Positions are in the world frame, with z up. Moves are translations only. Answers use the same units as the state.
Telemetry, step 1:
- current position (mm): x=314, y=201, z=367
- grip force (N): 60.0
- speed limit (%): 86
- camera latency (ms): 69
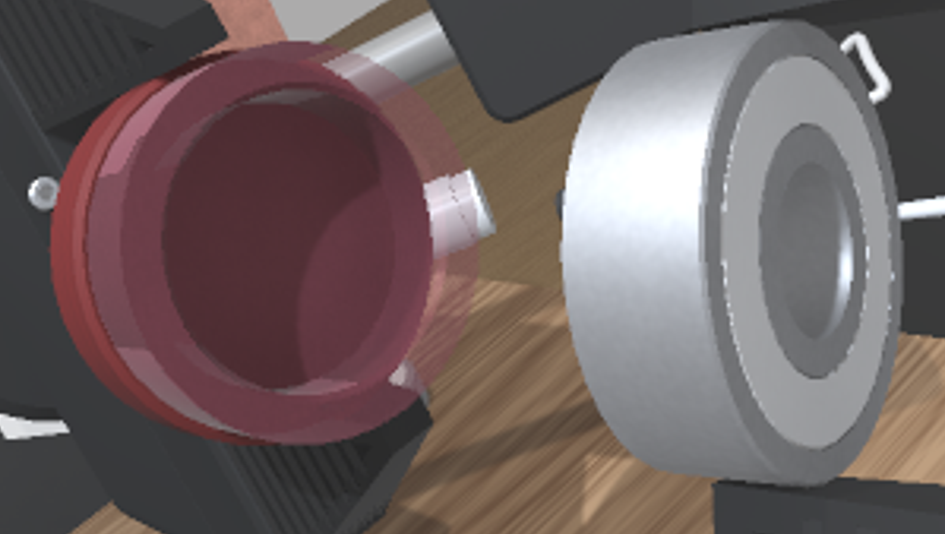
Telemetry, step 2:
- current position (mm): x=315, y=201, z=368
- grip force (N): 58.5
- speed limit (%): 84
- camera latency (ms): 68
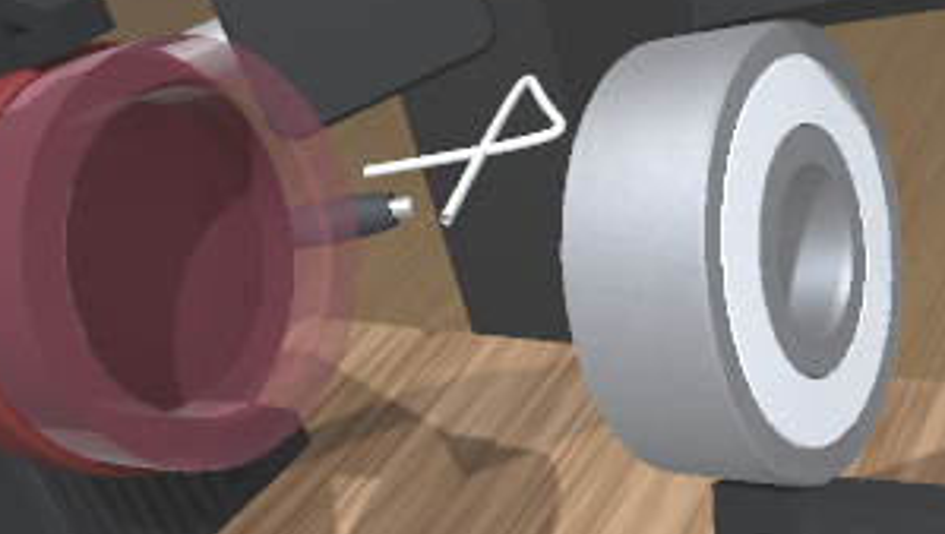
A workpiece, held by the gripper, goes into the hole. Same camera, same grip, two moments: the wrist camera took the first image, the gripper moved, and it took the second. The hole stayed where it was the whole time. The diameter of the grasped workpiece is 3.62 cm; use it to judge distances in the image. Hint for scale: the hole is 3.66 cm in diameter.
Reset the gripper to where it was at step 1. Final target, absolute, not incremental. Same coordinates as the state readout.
x=314, y=201, z=367
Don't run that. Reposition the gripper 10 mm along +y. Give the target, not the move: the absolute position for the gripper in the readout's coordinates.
x=315, y=211, z=368
